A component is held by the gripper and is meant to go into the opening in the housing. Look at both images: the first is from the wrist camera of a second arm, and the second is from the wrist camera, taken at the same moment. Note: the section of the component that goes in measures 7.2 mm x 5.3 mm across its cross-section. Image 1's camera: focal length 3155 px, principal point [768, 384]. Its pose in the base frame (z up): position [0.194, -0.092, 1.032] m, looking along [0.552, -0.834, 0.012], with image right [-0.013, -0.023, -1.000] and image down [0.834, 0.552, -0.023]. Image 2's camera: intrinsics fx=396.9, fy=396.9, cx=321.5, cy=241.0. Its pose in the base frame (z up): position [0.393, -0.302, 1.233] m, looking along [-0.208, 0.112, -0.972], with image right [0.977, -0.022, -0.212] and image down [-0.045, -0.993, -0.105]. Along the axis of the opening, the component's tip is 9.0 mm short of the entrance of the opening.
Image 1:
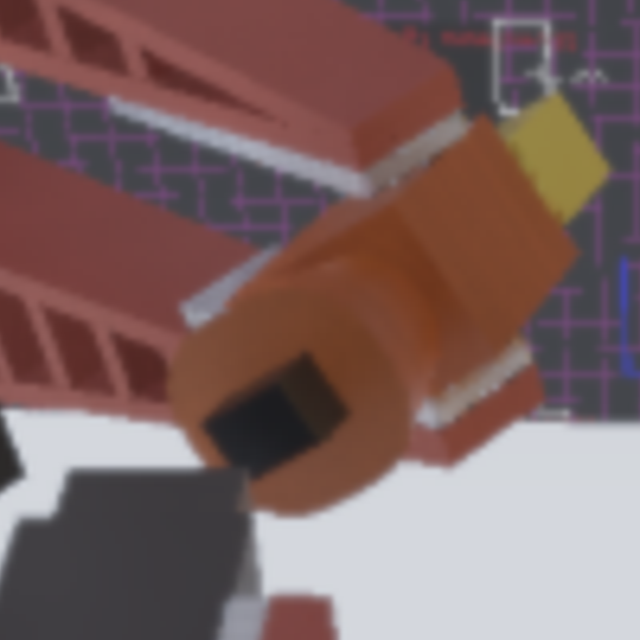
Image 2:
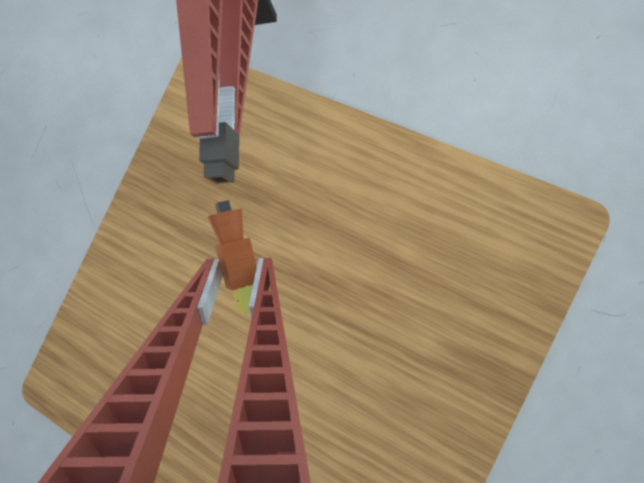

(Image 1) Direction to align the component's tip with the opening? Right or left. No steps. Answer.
Left

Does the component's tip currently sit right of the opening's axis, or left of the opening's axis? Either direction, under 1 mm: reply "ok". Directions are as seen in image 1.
Right

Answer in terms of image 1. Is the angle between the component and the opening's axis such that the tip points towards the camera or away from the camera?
Towards

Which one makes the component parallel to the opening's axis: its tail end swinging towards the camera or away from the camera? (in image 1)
Towards

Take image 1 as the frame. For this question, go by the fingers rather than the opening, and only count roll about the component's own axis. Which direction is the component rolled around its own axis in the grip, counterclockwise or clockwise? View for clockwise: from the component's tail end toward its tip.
Clockwise

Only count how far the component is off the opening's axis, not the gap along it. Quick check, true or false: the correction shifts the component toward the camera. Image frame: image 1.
False

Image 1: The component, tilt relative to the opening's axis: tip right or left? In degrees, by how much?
Left, 16°

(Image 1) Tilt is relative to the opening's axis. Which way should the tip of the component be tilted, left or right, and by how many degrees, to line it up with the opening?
Right, 16 degrees

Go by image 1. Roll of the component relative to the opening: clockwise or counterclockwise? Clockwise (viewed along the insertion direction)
Clockwise

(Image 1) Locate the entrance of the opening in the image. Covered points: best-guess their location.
[165, 528]

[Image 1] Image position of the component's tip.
[260, 435]

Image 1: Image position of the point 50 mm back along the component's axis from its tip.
[496, 184]

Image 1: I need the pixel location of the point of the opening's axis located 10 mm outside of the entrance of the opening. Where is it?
[189, 439]

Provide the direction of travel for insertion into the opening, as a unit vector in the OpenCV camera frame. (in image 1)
[0.00, 0.55, -0.83]

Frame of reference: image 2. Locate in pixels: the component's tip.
[221, 202]

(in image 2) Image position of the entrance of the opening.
[219, 179]

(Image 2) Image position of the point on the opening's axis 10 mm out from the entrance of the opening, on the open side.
[219, 201]

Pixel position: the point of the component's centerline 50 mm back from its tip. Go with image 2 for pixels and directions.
[248, 307]

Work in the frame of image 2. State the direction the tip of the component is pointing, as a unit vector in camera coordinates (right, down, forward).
[-0.23, -0.97, -0.07]

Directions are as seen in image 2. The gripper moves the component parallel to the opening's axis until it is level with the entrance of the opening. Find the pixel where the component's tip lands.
[222, 182]

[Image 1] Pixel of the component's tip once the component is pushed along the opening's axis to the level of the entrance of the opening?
[241, 515]
